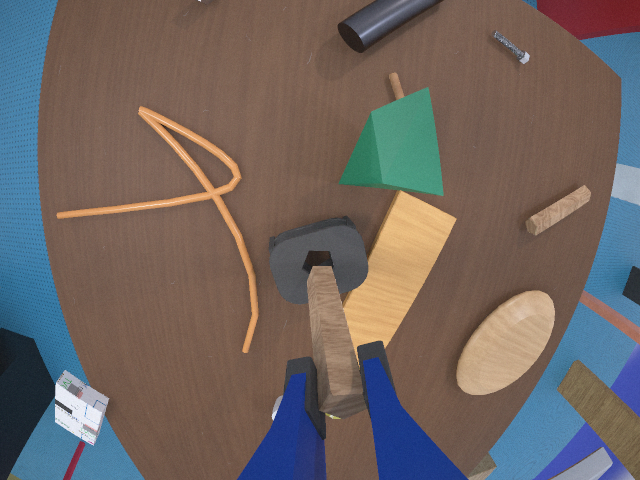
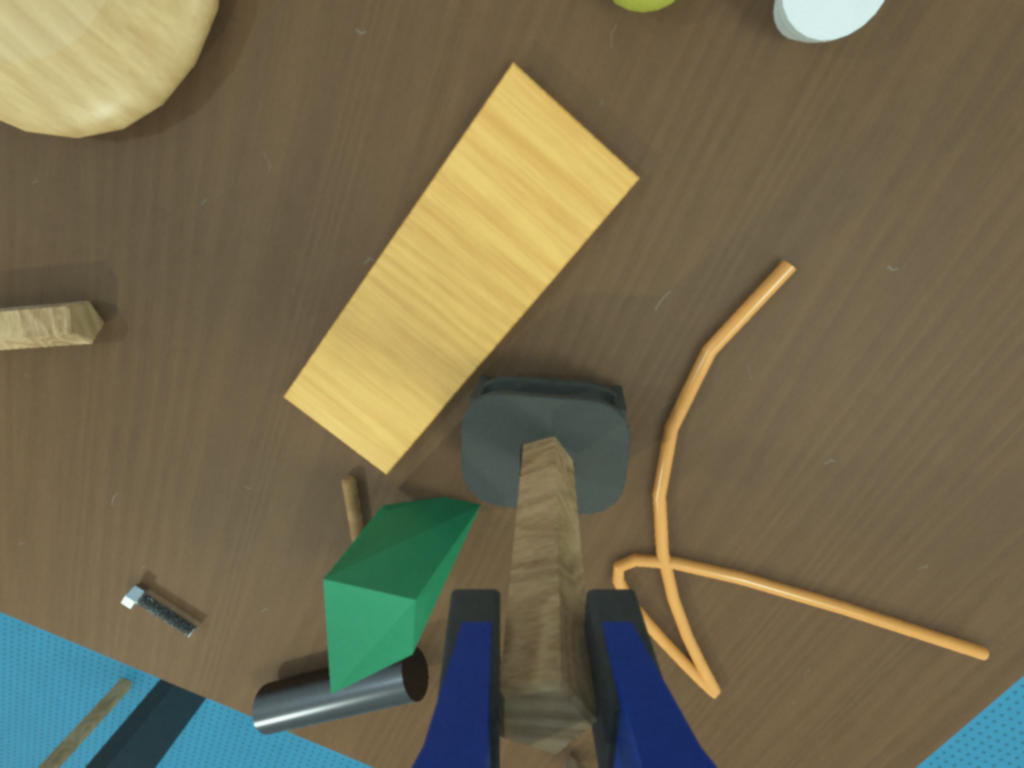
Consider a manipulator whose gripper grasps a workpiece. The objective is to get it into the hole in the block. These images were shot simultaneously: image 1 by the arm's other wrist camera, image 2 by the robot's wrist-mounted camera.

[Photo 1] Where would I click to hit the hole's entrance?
(318, 264)
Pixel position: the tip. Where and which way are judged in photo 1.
(321, 276)
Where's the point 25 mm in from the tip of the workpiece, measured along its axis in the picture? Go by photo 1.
(326, 301)
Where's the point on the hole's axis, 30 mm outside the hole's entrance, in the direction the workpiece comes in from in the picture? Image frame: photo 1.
(326, 290)
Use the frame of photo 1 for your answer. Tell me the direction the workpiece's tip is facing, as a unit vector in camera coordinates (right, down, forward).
[-0.08, -0.35, 0.93]
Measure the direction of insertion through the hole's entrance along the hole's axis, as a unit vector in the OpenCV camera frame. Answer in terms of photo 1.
[-0.13, -0.32, 0.94]
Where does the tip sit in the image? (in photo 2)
(545, 458)
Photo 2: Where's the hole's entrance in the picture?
(544, 462)
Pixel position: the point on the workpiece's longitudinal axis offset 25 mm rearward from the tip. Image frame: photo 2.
(544, 503)
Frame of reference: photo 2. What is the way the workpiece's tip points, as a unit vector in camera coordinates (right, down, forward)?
[0.08, -0.34, 0.94]
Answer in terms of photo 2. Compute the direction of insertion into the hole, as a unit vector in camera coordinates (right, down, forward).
[0.13, -0.35, 0.93]
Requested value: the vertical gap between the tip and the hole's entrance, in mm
6 mm
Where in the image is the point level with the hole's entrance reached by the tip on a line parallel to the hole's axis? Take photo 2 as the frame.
(546, 449)
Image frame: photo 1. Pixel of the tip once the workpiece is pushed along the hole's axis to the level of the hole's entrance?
(320, 271)
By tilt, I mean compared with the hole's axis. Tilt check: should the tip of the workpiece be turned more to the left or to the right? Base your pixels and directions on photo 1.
left
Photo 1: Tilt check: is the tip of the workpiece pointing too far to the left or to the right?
right
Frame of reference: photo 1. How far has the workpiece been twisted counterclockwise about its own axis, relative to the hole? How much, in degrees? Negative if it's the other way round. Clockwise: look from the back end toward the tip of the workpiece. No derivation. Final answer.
2
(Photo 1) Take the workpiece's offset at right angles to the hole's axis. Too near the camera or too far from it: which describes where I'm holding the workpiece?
Too far from it.
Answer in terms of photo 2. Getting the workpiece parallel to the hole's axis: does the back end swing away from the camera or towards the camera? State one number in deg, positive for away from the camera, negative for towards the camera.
1
